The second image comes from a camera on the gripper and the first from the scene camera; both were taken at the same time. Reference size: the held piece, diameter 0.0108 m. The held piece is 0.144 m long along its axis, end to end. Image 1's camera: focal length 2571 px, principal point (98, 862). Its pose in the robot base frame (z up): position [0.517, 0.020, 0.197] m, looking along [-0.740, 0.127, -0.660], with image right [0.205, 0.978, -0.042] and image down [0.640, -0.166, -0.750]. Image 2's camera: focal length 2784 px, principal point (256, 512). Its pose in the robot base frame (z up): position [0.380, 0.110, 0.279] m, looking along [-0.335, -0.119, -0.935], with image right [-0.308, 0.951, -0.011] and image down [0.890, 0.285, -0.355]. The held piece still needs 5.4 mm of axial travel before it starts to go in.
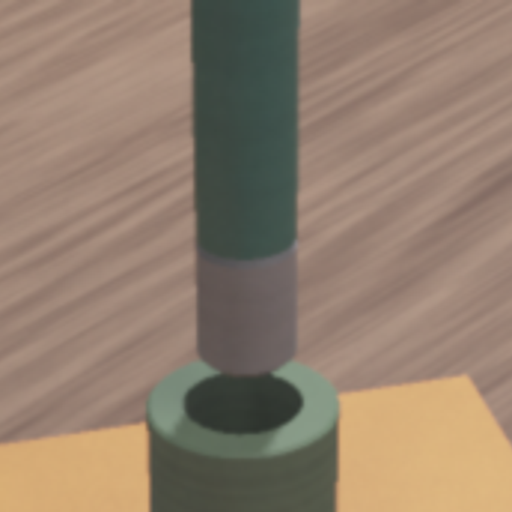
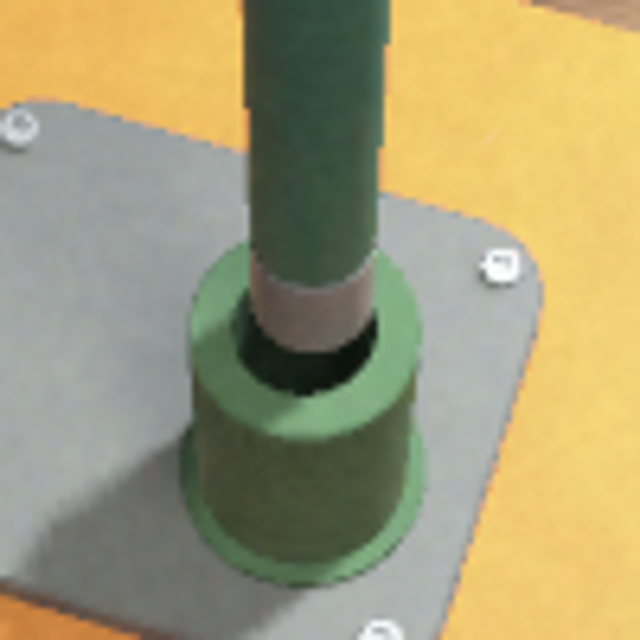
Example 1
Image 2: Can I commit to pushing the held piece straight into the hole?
Yes. It's lined up and straight, so slide it straight in.
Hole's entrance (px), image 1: (242, 402)
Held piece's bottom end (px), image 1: (247, 356)
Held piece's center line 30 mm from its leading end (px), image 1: (245, 93)
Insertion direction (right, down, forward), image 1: [0.04, 0.75, 0.66]
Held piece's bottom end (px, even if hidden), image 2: (312, 301)
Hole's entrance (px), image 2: (304, 328)
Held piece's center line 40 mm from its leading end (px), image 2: (315, 77)
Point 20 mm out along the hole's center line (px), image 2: (305, 229)
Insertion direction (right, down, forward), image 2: [0.01, 0.36, 0.93]
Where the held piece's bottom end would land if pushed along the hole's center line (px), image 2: (311, 327)
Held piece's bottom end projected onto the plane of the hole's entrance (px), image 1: (247, 399)
